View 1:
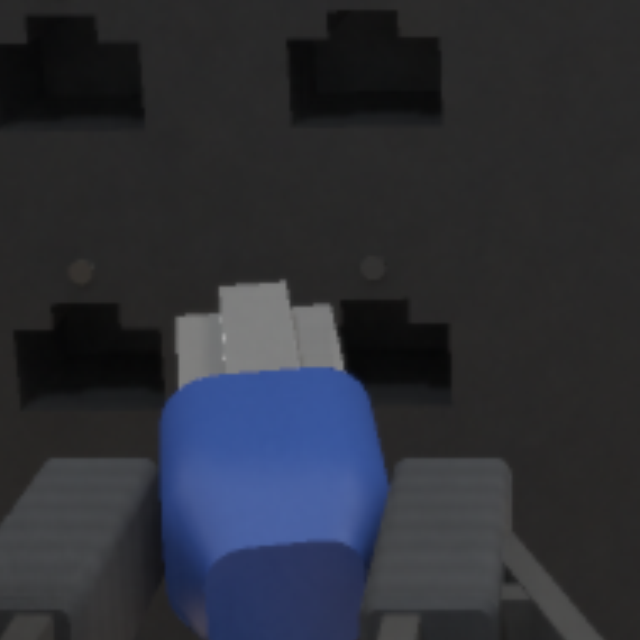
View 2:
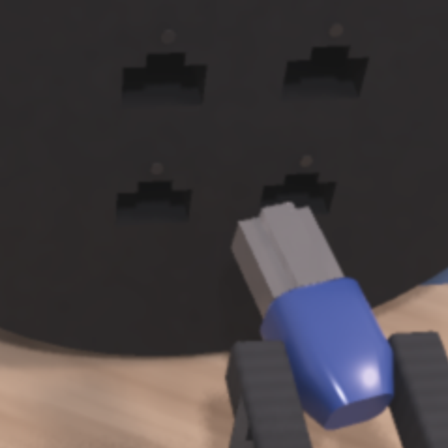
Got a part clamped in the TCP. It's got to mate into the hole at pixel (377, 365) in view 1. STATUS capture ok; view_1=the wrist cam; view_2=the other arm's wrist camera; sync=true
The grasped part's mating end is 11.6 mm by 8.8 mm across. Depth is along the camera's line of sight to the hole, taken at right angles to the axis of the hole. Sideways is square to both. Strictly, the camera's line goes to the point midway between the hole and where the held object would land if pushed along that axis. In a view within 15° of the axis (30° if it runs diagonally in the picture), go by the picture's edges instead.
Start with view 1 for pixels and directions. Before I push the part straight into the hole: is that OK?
No. Tilt the part's back end 15 degrees left and 4 degrees toward the camera, pivoting on its leading end. Move the part 10 mm right and 2 mm away from the camera. Then slide it straight in.

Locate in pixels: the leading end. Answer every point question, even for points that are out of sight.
[256, 347]

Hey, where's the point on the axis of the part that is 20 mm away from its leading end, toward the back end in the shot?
[272, 484]

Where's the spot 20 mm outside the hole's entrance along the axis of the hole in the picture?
[349, 457]

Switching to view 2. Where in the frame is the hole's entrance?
[296, 200]

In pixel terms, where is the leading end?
[268, 226]

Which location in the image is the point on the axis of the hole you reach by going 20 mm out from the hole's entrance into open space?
[324, 288]

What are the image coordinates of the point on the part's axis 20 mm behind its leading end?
[320, 332]

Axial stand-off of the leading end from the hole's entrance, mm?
11 mm

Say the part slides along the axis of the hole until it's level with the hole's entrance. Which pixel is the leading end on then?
[254, 176]

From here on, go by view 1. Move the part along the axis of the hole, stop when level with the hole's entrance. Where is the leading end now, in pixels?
[279, 302]

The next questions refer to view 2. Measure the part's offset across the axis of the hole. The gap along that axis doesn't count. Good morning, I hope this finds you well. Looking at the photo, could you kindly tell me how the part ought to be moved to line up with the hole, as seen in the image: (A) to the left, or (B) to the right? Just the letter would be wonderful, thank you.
B

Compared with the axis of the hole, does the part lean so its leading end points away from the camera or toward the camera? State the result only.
toward

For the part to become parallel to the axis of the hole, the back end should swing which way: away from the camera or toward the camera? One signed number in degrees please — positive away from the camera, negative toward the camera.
-13
